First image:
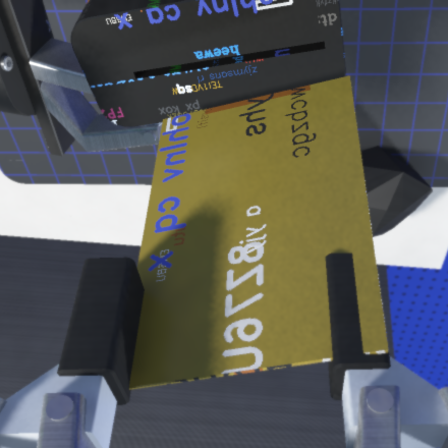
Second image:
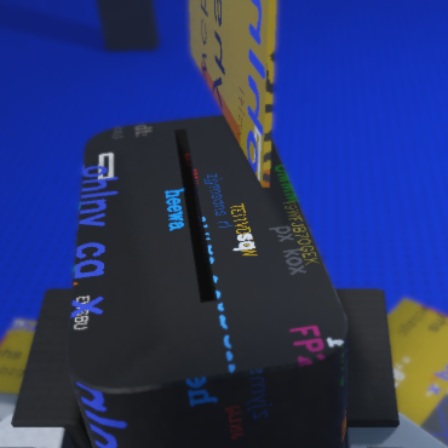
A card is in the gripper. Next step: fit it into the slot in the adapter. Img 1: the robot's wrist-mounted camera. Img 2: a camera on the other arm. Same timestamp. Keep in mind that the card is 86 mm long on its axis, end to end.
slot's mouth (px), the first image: (227, 60)
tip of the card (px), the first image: (254, 99)
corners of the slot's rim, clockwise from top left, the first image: (133, 72), (323, 41), (324, 48), (136, 79)
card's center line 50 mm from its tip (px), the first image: (250, 232)
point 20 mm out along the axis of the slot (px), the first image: (223, 97)
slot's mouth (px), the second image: (191, 198)
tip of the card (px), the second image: (222, 108)
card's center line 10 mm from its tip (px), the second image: (222, 40)
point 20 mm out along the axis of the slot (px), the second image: (173, 68)
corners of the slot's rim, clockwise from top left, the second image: (174, 130), (185, 129), (217, 299), (200, 301)
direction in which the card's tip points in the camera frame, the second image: [-0.05, 0.77, 0.64]
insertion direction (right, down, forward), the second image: [0.04, 0.76, 0.65]
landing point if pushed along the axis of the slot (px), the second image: (229, 175)
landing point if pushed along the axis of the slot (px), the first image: (255, 79)
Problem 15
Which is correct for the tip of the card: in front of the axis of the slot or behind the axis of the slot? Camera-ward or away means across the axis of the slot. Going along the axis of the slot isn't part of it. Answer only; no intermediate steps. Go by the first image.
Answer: behind
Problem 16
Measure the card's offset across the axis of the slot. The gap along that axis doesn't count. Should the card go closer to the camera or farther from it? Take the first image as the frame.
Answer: Closer
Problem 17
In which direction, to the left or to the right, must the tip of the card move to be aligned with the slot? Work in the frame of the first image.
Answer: left
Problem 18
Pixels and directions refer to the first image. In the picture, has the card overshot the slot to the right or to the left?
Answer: It has overshot to the right.
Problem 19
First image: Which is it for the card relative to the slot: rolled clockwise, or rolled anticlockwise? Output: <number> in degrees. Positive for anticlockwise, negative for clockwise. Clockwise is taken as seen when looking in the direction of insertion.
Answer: 5.1
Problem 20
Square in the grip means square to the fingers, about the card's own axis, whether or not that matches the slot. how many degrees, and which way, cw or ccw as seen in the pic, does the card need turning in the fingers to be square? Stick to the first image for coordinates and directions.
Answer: 13.8° cw
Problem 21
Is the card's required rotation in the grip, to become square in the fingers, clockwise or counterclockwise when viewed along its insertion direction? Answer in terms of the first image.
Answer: Clockwise
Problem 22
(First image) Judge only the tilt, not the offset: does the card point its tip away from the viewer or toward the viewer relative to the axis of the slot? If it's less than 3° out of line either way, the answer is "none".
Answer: toward
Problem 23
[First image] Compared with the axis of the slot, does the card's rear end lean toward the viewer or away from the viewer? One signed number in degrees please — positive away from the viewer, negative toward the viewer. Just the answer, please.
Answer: 5.1
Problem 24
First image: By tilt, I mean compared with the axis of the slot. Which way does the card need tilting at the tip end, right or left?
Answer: Right
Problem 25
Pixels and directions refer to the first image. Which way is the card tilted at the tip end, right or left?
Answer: Left
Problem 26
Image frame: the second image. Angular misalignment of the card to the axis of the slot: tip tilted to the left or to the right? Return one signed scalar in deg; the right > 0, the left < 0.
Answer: -5.3
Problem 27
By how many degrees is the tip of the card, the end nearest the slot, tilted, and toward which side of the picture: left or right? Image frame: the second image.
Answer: 5.3° to the left
